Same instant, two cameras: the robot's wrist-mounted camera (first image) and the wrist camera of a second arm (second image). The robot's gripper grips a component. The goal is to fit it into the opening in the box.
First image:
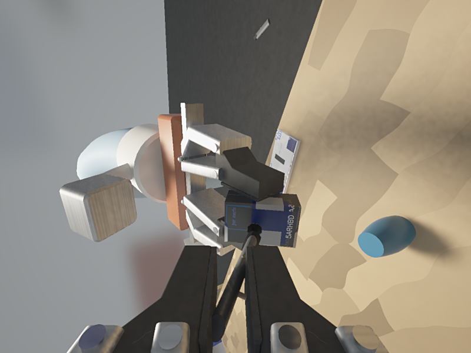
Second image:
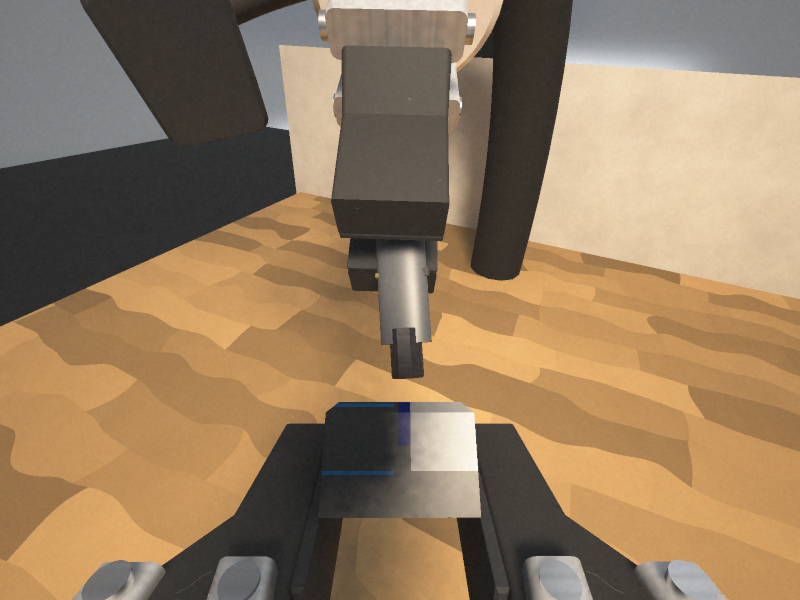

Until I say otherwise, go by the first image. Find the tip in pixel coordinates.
(254, 237)

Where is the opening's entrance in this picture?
(254, 229)

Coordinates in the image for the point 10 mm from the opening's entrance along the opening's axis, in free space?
(253, 242)

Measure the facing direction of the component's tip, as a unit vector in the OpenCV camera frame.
[0.30, -0.27, 0.91]

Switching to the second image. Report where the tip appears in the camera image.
(408, 377)

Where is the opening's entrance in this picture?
(408, 407)

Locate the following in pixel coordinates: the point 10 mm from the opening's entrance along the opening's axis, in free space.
(408, 356)

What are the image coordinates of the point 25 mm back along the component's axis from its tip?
(400, 258)

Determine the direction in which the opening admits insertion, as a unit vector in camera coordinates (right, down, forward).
[0.00, 0.94, -0.34]

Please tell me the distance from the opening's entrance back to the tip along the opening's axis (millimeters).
5.7 mm

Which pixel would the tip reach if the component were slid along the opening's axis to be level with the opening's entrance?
(408, 407)

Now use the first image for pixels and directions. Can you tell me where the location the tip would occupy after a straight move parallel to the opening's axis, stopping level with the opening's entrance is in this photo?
(254, 229)

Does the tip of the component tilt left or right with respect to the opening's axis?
right

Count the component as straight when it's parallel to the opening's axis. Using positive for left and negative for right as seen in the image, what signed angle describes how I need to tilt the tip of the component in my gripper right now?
11°

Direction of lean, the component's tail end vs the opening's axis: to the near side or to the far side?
near side

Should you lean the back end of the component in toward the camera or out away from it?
away

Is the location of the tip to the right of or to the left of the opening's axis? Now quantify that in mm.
0.0 mm
